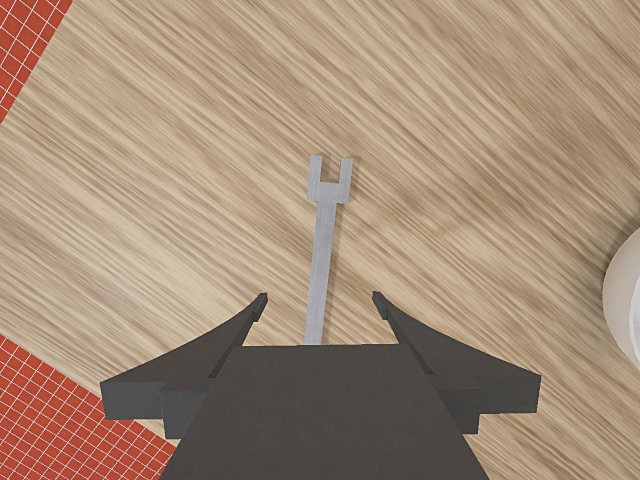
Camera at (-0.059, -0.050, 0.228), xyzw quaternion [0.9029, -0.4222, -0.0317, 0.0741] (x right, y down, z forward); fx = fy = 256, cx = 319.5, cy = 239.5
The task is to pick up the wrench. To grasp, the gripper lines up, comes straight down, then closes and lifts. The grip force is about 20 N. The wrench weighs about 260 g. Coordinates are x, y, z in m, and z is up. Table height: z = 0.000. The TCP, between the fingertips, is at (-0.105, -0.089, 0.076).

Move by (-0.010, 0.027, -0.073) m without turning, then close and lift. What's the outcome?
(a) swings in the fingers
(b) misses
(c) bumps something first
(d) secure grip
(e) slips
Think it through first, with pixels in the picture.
Open fingertips: (252, 256) and (325, 255)
Their height above the table: 0.003 m
Way in: a finger hits the wrench at (326, 259).
Answer: c

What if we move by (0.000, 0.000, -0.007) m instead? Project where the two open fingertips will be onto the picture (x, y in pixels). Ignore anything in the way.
(270, 292) and (369, 291)

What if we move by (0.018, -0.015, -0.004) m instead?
(304, 288) and (406, 286)

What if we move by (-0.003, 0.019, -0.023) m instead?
(249, 270) and (342, 269)

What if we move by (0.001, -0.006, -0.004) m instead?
(277, 299) and (378, 297)
